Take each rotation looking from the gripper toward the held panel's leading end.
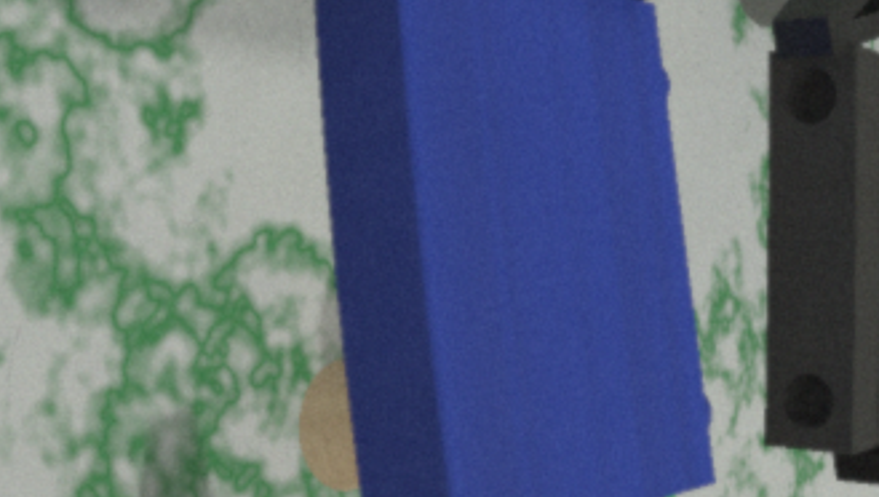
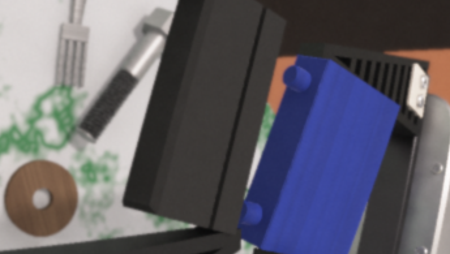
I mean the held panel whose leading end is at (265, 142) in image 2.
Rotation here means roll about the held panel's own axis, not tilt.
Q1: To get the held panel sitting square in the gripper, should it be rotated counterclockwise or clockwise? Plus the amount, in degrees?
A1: clockwise, 9°
